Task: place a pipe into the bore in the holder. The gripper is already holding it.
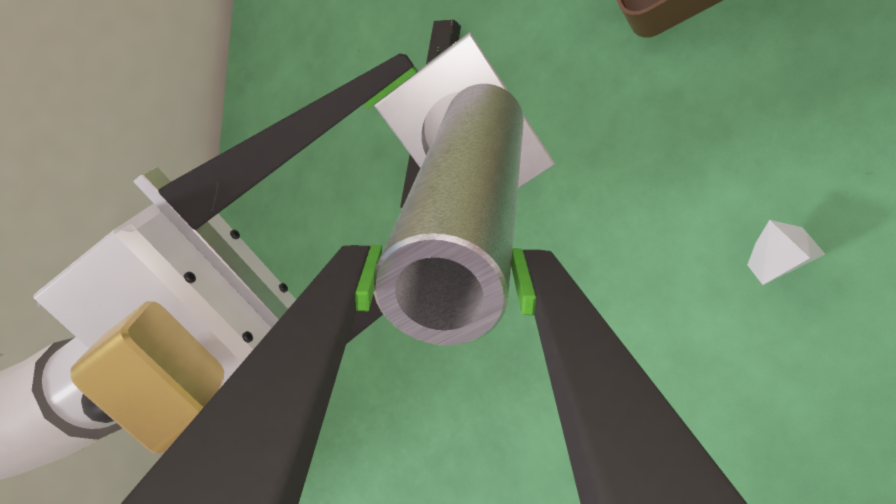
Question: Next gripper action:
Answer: Swing the pipe's rear end 6° right and 8° toward the top of the picture, pivoting on its leading end. Shift the pipe 6.2 mm left and 6.0 mm toward the bottom of the picture. Then slide it straight in.

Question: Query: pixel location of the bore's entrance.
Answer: (466, 136)

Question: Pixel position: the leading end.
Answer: (484, 122)

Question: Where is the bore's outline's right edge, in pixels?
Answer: (511, 137)

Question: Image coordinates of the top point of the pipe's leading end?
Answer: (484, 83)

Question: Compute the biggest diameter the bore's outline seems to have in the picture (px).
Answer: 90 px

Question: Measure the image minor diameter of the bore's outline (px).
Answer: 89 px

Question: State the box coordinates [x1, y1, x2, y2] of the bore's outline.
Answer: [421, 90, 511, 180]

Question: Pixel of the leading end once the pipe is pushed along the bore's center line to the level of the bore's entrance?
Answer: (484, 120)
